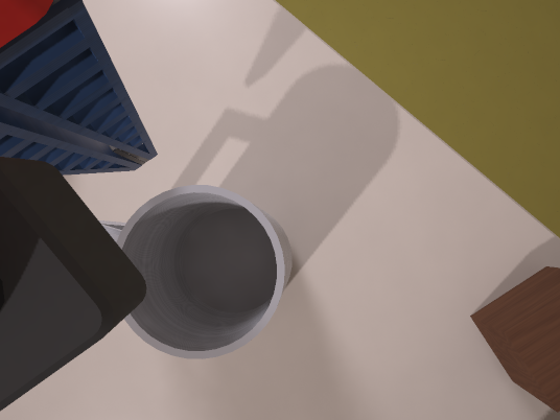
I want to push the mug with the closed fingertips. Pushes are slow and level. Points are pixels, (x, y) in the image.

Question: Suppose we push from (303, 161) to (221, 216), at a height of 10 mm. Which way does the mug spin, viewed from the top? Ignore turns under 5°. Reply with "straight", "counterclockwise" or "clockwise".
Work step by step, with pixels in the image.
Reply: In the image, it goes mostly left.
The center of mass is at (213, 260). Projected to the push's height, it's at (224, 258).
The push's line passes above the center of mass.
Pushing left, above the center of mass, turns it counterclockwise.
Answer: counterclockwise
